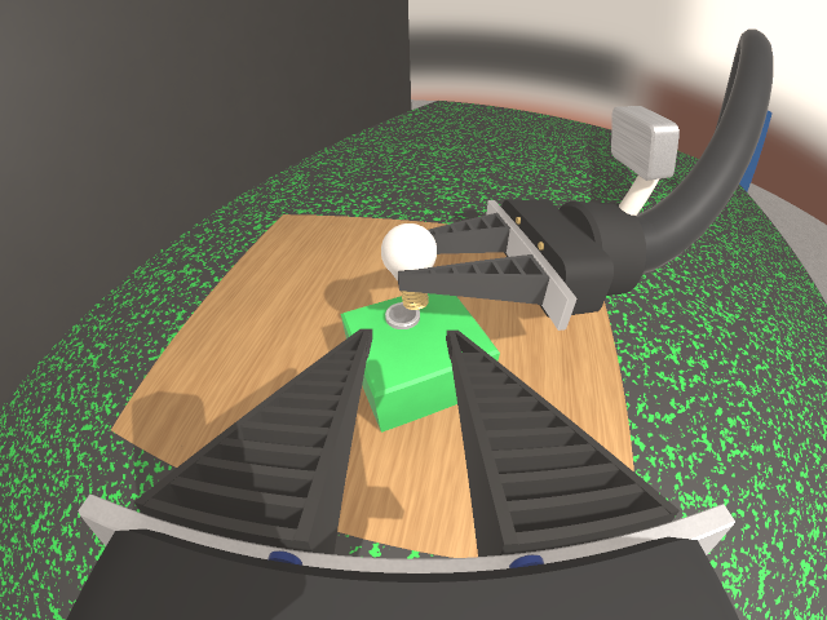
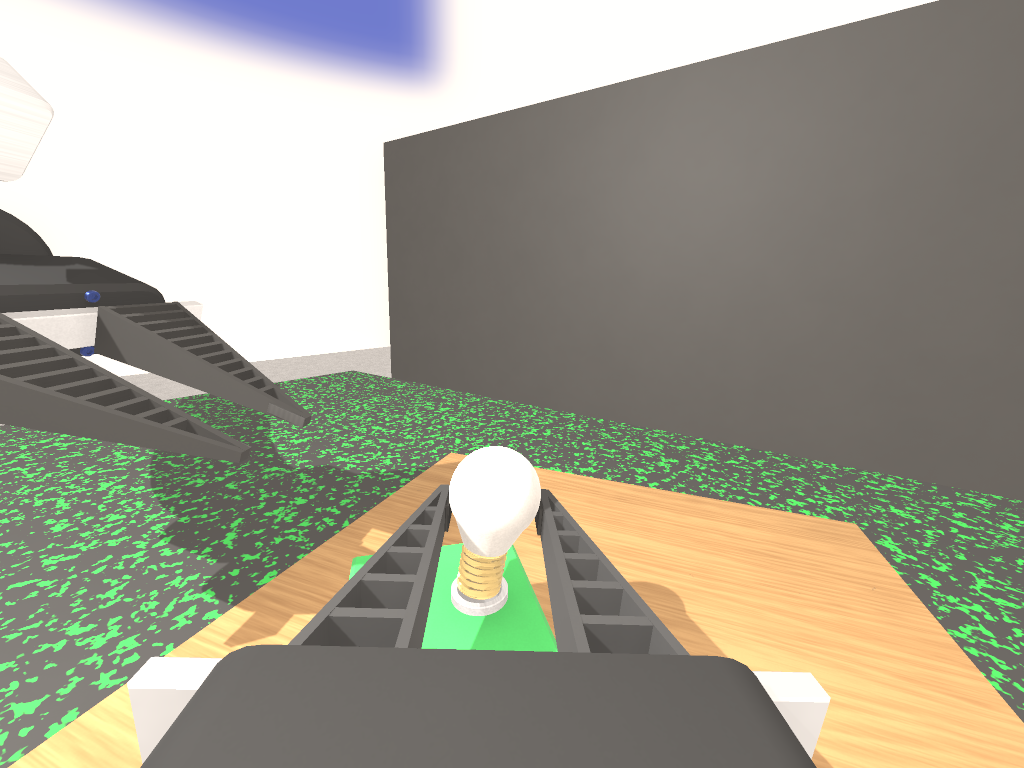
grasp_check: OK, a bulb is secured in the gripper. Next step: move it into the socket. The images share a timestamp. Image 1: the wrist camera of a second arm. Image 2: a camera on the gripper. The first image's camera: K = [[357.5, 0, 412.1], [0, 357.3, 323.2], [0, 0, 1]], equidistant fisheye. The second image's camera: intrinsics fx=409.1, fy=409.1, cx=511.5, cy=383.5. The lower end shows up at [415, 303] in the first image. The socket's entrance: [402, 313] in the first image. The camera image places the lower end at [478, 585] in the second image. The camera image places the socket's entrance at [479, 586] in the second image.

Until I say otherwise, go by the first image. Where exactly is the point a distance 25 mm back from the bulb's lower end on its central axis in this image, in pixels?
[411, 268]
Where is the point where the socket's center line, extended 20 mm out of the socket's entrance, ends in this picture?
[401, 289]
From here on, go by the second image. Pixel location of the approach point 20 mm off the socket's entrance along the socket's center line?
[480, 541]
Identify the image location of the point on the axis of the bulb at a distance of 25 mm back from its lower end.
[489, 523]
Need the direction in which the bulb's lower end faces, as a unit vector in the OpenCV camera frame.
[-0.18, 0.97, 0.14]
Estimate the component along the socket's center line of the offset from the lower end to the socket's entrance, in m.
0.0076
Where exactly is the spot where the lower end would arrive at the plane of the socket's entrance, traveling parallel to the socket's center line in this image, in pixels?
[478, 603]
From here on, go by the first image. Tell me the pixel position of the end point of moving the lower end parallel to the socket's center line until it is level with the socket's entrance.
[416, 311]
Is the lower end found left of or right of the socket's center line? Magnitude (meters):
0.0089 m right
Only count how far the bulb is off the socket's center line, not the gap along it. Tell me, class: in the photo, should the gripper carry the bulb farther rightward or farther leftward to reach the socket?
It should carry it farther leftward.
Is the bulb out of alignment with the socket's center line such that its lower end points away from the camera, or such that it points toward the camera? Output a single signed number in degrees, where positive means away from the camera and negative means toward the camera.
-8.1
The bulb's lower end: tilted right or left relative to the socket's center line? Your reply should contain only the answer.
right
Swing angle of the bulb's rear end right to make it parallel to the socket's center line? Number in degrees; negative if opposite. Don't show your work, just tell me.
4.8
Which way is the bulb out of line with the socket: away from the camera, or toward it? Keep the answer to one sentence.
It is out of line away from the camera.
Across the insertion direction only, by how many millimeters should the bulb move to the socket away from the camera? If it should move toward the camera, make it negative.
-0.9 mm
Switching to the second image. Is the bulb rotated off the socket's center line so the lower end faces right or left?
left
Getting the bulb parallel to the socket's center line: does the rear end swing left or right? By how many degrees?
8.7 degrees left
